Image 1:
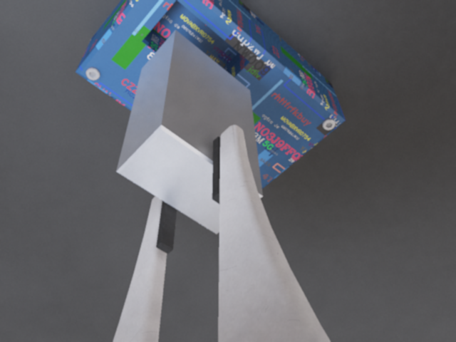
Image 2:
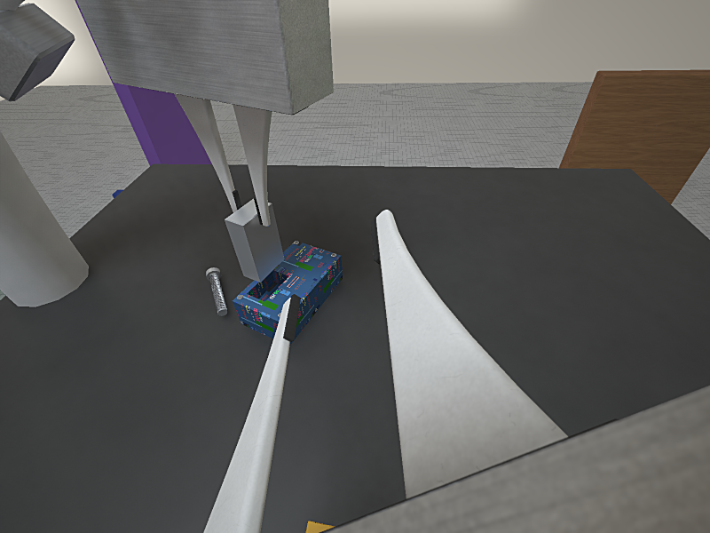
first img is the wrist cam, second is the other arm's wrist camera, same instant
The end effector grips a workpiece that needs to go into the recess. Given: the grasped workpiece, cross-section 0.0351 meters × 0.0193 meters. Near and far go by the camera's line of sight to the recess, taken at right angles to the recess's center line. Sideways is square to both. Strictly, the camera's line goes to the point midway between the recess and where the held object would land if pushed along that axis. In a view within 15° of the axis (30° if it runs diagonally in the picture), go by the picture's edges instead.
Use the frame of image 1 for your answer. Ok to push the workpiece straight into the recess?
Yes. It's lined up and straight, so guide it straight in.
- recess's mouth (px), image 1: [196, 51]
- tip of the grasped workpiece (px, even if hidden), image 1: [196, 78]
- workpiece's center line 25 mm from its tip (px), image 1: [195, 114]
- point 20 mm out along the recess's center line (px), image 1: [194, 75]
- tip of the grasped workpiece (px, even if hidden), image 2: [264, 267]
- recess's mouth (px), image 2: [268, 284]
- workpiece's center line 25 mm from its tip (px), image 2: [258, 246]
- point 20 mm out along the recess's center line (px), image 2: [264, 269]
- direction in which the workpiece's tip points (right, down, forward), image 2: [0.03, 0.74, 0.67]
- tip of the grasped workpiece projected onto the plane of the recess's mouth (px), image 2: [269, 284]
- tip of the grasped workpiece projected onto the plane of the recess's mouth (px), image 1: [198, 53]
